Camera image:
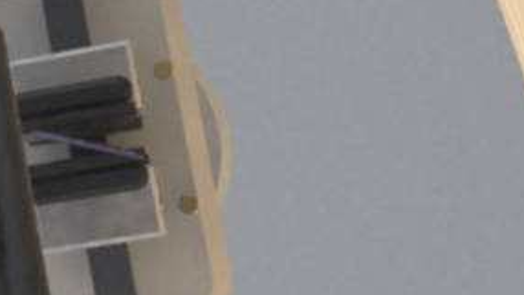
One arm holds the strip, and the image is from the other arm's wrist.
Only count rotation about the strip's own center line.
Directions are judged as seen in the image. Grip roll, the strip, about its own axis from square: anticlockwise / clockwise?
clockwise
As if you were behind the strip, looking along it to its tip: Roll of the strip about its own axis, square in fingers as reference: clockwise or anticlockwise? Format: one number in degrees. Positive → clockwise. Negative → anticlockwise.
-22.6
